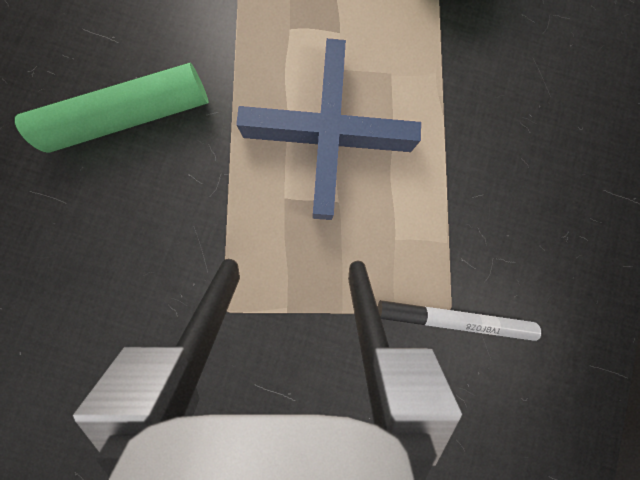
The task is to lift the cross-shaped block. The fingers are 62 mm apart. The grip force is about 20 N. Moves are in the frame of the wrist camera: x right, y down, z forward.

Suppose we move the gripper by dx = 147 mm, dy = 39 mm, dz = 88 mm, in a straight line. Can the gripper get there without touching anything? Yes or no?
No

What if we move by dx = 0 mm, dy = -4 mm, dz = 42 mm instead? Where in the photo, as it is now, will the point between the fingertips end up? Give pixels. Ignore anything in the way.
(299, 257)

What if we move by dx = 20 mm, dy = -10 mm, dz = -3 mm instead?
(329, 253)

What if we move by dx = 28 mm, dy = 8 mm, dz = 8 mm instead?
(341, 282)

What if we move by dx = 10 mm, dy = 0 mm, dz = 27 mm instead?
(312, 265)

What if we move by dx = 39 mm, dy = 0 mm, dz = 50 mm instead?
(352, 262)

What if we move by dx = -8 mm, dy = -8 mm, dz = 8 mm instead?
(282, 254)

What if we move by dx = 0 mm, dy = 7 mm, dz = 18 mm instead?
(297, 278)

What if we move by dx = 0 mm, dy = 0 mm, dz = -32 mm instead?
(287, 278)
